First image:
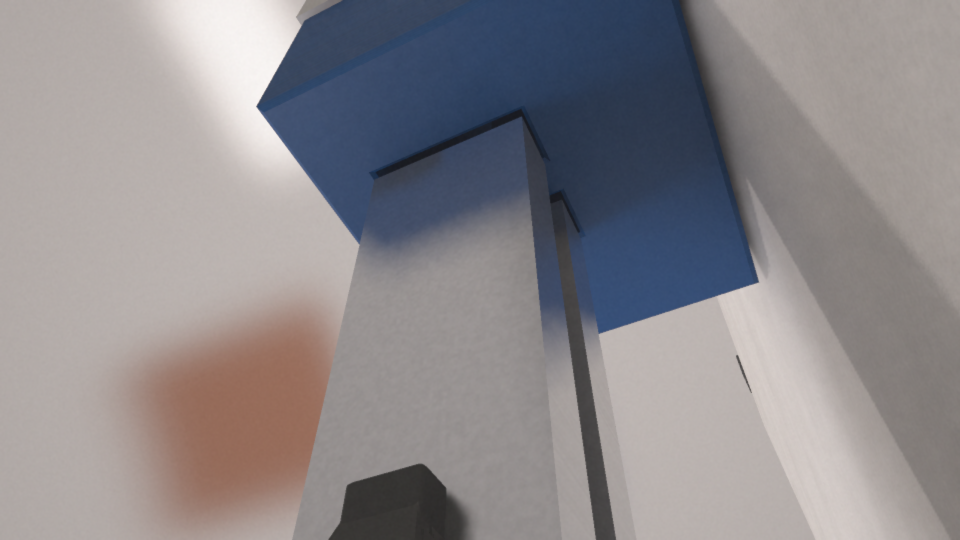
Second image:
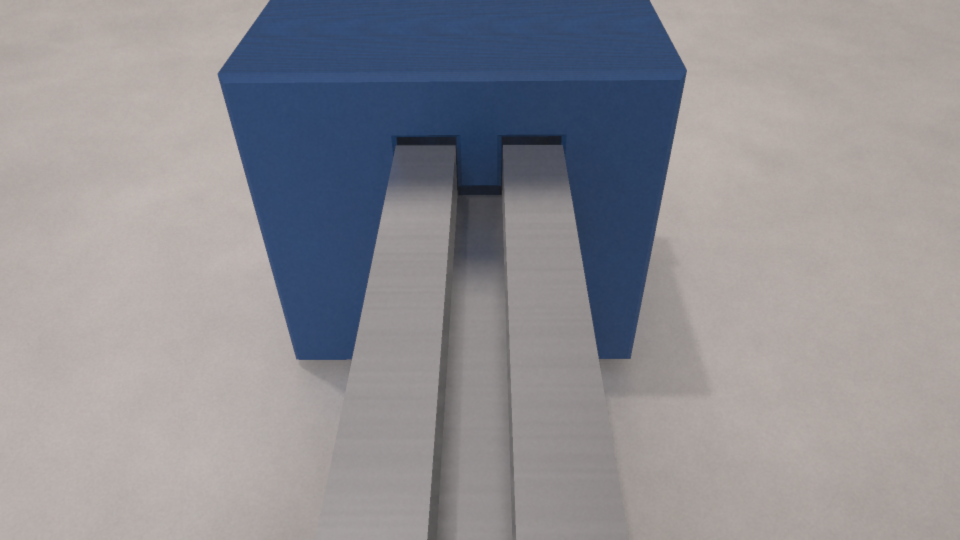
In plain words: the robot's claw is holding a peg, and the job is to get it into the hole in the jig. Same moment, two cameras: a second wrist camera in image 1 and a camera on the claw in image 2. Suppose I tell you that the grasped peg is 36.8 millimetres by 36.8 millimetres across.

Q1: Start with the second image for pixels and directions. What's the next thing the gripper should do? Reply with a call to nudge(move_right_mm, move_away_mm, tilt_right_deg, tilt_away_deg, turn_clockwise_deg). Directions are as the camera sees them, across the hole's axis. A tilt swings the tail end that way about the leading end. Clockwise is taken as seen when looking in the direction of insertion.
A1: nudge(-0.1, -0.1, 0, 0, 0)

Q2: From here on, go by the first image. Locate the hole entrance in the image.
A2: (481, 205)

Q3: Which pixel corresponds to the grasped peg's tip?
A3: (481, 208)

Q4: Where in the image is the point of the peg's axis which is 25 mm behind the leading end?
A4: (481, 275)

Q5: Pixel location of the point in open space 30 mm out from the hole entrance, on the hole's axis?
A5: (481, 287)

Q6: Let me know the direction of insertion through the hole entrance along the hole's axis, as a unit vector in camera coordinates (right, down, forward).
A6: [0.00, -0.64, 0.77]

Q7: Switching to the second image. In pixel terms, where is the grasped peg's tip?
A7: (480, 210)

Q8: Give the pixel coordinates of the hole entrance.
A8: (479, 207)

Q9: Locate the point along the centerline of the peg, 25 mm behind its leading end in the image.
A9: (479, 279)

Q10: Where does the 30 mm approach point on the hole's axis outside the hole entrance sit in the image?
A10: (478, 290)

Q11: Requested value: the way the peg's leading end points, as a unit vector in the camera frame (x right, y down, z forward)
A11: [0.01, -0.65, 0.76]

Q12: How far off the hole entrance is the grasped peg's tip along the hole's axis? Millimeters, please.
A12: 1.3 mm

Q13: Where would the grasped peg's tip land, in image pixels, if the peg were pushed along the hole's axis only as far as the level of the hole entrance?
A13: (480, 207)

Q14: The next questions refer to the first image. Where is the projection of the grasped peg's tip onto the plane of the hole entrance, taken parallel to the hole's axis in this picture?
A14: (481, 205)

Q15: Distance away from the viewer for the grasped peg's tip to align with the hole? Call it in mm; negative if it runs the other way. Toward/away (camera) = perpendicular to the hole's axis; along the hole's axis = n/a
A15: 0.1
